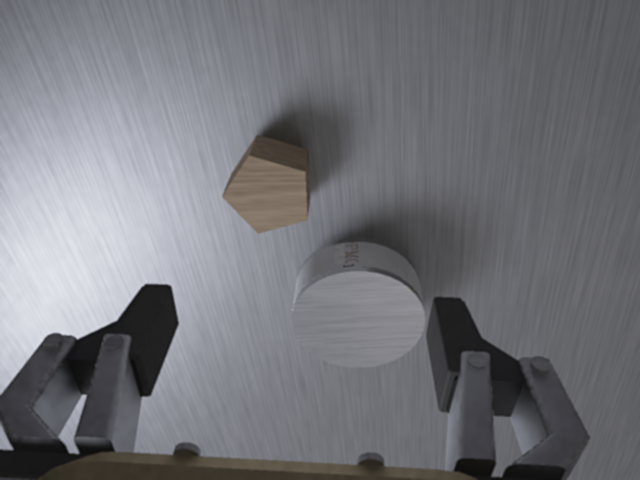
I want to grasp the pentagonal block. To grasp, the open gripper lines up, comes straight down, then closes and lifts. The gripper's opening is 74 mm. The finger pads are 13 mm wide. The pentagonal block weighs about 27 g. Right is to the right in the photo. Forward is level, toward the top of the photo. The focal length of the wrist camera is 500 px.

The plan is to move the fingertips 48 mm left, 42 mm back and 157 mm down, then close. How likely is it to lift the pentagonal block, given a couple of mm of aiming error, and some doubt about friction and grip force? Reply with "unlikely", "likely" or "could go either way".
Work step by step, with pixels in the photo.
Open fingertips: (182, 176) and (304, 181)
Their height above the table: 2 mm
Way in: a finger hits the pentagonal block at (302, 192).
Answer: unlikely

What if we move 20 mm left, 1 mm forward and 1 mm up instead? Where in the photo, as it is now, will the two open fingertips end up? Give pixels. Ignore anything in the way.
(106, 304) and (359, 316)

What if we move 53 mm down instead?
(215, 210) and (410, 218)

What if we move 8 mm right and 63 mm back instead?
(227, 433) and (430, 444)

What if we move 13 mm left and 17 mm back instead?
(145, 342) and (381, 354)

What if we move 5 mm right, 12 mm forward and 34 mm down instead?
(213, 208) and (434, 217)

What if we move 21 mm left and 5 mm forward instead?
(102, 289) and (358, 301)

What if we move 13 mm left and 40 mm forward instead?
(97, 182) and (396, 194)
